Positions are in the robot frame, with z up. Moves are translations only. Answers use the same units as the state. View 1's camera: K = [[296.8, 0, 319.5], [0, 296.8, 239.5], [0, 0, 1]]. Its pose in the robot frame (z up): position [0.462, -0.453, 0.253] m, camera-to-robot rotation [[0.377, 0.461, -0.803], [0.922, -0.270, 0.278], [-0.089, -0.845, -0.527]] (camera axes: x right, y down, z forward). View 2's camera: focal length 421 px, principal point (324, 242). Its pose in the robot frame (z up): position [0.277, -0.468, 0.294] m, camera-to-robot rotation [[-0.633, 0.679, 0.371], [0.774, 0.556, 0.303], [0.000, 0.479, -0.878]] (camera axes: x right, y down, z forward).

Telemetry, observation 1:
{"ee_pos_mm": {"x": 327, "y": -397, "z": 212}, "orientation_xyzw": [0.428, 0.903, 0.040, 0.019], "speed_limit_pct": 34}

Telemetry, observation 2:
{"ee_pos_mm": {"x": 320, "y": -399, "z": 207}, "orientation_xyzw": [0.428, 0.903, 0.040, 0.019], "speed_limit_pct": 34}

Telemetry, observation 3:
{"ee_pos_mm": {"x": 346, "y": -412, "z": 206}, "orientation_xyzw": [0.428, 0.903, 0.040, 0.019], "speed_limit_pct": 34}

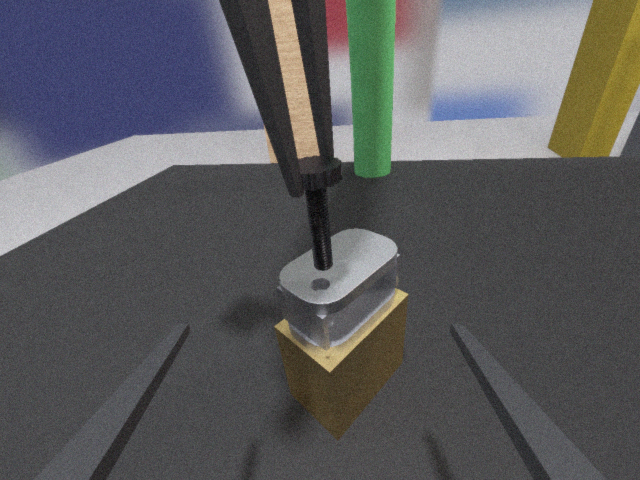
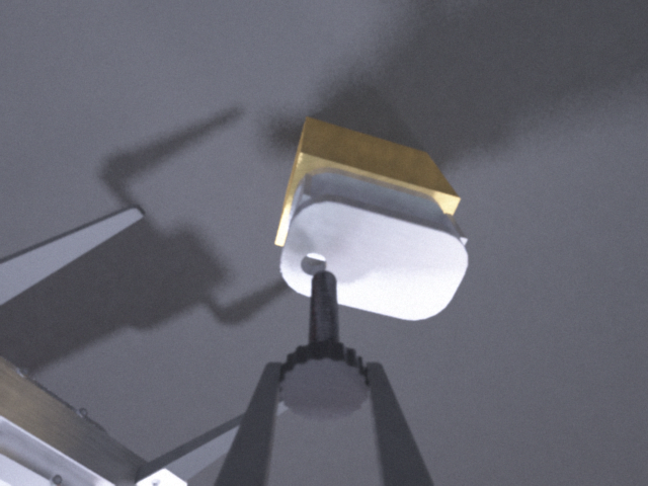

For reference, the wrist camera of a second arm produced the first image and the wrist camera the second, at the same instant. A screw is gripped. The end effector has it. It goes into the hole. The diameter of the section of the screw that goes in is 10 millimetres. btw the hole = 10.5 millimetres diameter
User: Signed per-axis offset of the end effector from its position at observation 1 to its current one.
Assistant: {"x": 19, "y": -15, "z": -6}

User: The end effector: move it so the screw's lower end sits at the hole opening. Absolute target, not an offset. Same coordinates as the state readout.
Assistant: {"x": 348, "y": -416, "z": 196}
